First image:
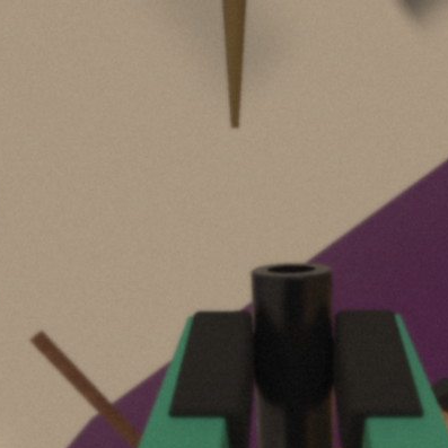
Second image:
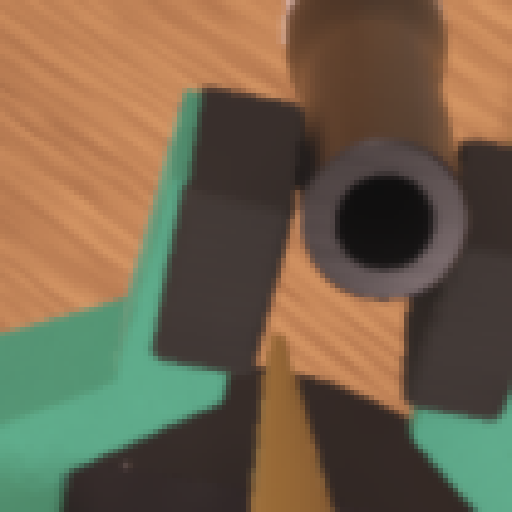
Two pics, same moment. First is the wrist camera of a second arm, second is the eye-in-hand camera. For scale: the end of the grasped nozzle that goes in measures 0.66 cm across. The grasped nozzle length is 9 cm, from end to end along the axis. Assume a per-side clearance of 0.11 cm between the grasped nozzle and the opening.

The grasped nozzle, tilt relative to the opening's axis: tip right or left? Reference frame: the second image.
left
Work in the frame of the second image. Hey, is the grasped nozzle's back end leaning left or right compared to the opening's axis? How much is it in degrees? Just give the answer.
right, 2°
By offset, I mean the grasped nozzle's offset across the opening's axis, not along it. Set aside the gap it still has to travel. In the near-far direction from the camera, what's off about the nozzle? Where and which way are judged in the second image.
It's too far from the camera.
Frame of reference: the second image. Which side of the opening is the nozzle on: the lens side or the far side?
the far side
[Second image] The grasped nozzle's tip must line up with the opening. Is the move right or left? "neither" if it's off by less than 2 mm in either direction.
right
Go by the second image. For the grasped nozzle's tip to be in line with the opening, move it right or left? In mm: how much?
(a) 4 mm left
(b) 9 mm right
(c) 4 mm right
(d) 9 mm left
b
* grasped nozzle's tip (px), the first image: (234, 127)
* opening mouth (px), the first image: (291, 269)
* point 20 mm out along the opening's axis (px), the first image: (288, 151)
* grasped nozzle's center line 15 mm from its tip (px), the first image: (234, 27)
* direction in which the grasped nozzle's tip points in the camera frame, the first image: [-0.01, 0.99, 0.17]
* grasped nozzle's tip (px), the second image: (276, 341)
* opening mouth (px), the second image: (384, 223)
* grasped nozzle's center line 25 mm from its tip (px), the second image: (288, 486)
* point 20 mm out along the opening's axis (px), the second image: (394, 308)
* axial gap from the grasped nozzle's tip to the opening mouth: 24 mm
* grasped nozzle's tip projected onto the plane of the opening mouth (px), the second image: (279, 236)
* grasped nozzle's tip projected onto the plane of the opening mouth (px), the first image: (241, 273)
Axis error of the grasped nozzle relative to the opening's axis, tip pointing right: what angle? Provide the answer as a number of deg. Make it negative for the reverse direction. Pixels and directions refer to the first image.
-2
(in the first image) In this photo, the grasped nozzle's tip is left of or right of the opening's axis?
left
